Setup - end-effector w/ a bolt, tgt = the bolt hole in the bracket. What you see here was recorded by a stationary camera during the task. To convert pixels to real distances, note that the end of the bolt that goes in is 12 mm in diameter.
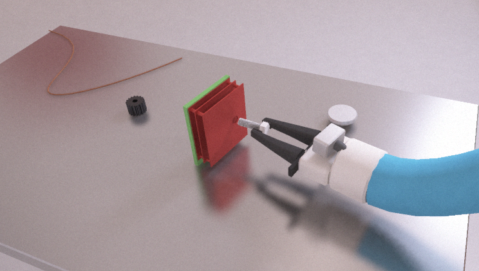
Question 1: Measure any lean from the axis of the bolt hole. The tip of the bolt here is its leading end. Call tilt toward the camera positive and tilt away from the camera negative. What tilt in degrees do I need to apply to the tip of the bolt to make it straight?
-7.2°
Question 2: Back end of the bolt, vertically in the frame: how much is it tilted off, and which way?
6.4°, up
